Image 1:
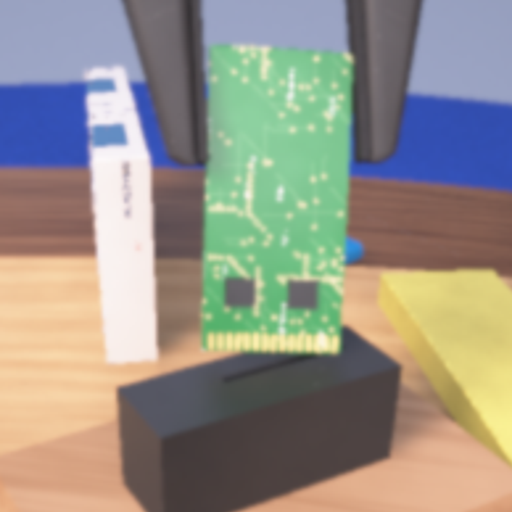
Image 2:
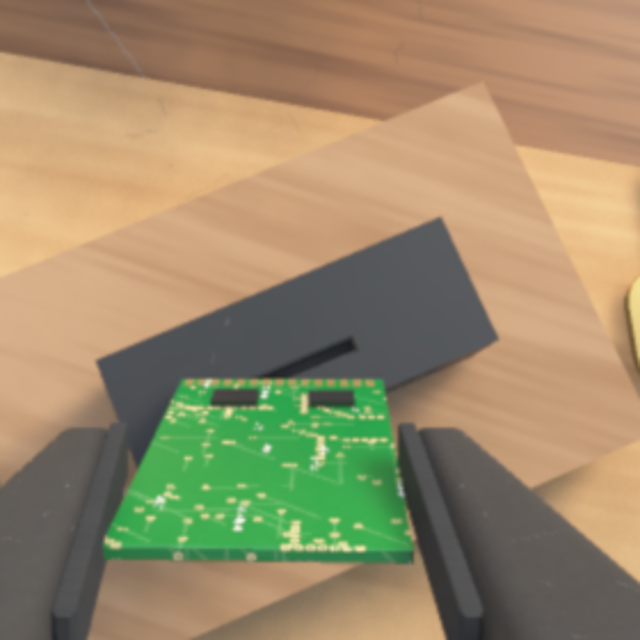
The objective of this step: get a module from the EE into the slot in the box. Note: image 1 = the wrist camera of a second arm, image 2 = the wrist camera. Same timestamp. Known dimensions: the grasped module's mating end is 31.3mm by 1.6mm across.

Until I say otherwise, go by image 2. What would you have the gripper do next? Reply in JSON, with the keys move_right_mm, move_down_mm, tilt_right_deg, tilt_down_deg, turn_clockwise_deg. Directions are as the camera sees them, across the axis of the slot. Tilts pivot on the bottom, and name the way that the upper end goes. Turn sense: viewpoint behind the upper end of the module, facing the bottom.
{"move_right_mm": -3.1, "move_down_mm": -0.4, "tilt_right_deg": 4, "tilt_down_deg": -20, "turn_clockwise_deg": -23}
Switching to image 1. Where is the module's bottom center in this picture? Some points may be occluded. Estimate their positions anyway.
(271, 351)
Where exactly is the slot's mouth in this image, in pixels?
(284, 361)
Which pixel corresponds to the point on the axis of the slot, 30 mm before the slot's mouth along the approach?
(290, 239)
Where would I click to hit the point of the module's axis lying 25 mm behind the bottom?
(275, 240)
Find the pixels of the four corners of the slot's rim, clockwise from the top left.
(221, 377), (339, 344), (344, 348), (225, 381)
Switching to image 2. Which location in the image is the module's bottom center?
(282, 384)
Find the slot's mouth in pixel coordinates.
(262, 382)
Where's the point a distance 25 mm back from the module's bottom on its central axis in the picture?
(275, 430)
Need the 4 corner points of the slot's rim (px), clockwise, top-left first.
(167, 416), (350, 338), (355, 349), (172, 427)
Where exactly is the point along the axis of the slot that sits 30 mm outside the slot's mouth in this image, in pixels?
(264, 362)
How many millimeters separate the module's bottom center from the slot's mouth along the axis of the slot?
2.6 mm
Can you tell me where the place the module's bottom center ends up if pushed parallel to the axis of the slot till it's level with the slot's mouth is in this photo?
(281, 385)
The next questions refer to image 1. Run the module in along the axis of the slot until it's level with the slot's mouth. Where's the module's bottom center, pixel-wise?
(270, 361)
